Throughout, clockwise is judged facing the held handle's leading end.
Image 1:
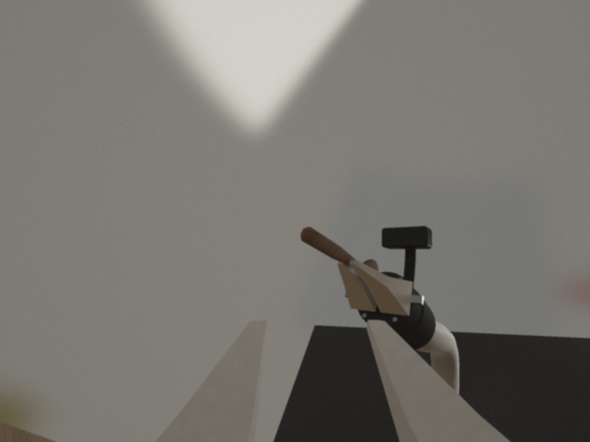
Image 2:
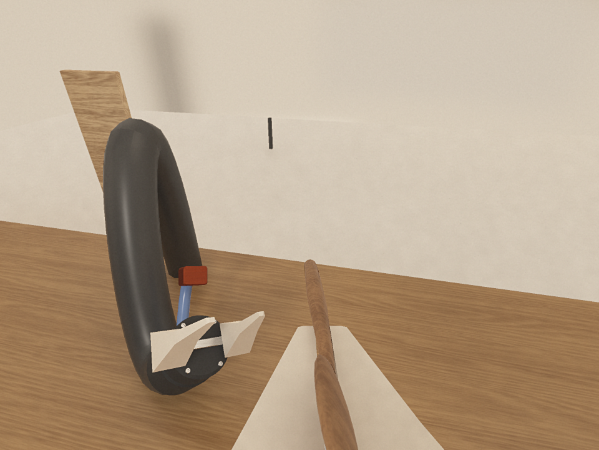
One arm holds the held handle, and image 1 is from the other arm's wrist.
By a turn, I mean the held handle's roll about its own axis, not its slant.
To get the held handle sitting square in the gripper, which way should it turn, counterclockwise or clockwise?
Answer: Counterclockwise
